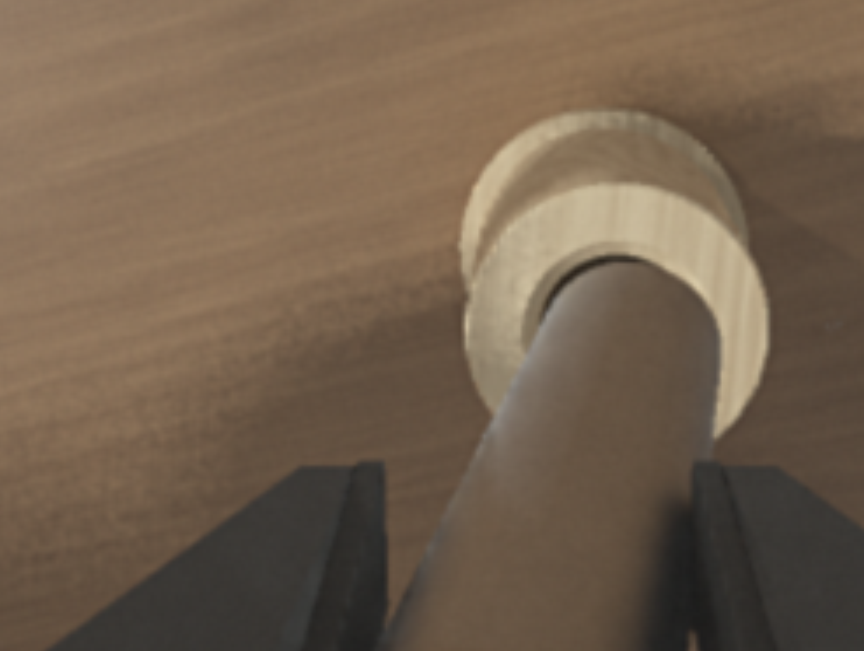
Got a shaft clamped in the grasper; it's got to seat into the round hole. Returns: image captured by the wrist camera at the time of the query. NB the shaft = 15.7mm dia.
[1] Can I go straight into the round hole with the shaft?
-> No. Tilt the shaft's back end 9° right, pivoting on its leading end. Shift the shaft 0.13 cm left and 0.58 cm away from the camera. Then slide it straight in.
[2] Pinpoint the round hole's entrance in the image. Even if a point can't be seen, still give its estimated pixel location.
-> (617, 333)
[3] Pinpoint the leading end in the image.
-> (633, 342)
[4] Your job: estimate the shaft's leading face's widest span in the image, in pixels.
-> 134 px
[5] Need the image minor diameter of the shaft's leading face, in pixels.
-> 126 px
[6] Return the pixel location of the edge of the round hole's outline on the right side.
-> (694, 320)
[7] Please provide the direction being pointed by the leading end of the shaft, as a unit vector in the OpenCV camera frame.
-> [0.15, -0.24, 0.96]
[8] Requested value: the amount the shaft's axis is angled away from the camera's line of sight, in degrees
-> 19°
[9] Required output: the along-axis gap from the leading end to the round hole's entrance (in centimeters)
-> 2.10 cm
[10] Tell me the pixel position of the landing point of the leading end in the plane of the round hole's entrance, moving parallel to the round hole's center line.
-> (620, 277)
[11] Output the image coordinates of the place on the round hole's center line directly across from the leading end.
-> (629, 406)
